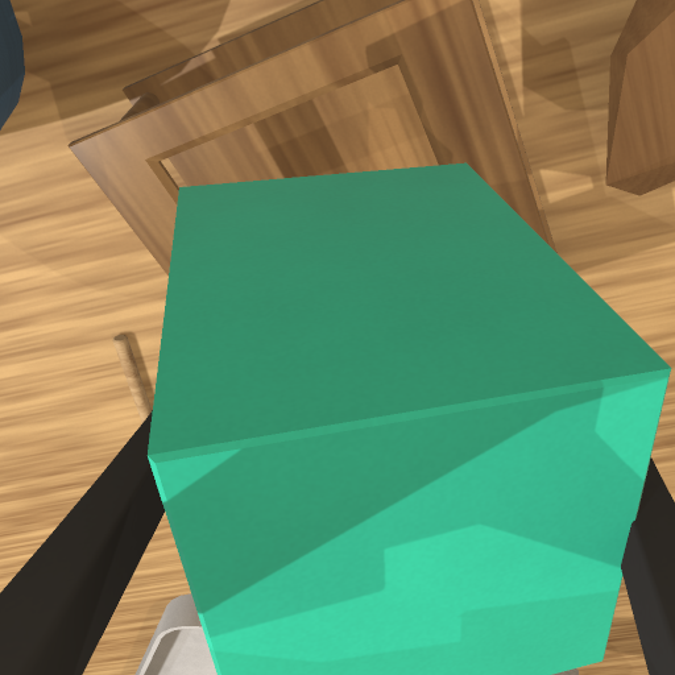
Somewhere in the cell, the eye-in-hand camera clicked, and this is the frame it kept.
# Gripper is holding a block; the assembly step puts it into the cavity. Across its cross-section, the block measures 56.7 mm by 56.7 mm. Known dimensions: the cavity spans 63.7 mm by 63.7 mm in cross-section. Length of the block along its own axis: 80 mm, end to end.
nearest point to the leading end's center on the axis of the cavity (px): (316, 307)

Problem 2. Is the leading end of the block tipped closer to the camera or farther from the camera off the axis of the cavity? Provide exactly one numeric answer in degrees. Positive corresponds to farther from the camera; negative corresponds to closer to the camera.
11

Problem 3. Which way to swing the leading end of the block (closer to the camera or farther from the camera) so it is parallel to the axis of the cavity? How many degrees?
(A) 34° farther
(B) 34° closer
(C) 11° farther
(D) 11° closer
D

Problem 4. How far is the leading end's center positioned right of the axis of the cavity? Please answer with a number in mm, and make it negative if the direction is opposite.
5

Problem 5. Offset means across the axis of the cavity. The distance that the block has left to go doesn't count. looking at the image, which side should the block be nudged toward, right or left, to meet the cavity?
left
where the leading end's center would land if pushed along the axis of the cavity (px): (354, 224)
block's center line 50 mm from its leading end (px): (386, 439)

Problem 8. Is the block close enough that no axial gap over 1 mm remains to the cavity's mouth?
no

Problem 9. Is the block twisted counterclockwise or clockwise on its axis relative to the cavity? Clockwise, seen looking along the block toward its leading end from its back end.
clockwise
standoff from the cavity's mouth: 33 mm
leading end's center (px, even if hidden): (340, 300)

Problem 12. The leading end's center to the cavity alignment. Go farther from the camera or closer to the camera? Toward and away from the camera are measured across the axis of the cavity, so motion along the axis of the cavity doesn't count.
farther

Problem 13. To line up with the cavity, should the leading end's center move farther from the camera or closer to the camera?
farther
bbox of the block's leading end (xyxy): [183, 165, 462, 418]
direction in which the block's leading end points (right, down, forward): [-0.27, -0.54, 0.80]

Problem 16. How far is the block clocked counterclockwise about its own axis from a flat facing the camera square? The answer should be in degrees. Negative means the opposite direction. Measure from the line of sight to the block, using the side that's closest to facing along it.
-11
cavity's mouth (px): (333, 231)
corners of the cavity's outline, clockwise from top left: (156, 164), (397, 66), (487, 289), (286, 351)
